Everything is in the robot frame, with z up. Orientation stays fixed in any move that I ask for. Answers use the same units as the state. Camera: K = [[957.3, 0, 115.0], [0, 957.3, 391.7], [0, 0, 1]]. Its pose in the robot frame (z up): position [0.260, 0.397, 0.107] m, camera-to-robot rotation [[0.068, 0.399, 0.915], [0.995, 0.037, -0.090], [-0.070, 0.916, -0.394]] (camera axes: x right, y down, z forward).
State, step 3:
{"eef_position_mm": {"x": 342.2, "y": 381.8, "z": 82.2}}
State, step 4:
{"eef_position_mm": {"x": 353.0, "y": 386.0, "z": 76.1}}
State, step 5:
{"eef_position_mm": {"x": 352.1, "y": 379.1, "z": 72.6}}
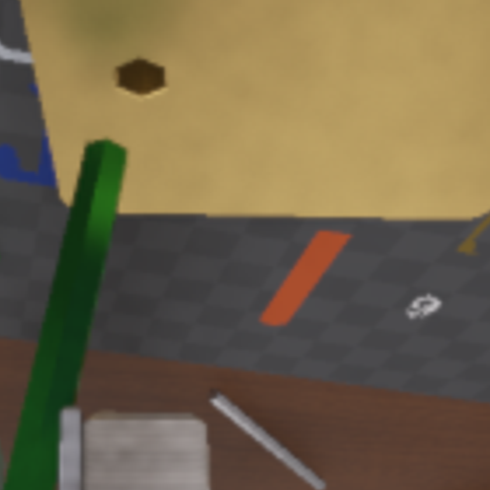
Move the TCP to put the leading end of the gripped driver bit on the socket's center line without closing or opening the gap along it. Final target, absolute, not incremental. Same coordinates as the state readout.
{"x": 347.7, "y": 382.9, "z": 72.6}

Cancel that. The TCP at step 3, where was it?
{"x": 342.2, "y": 381.8, "z": 82.2}
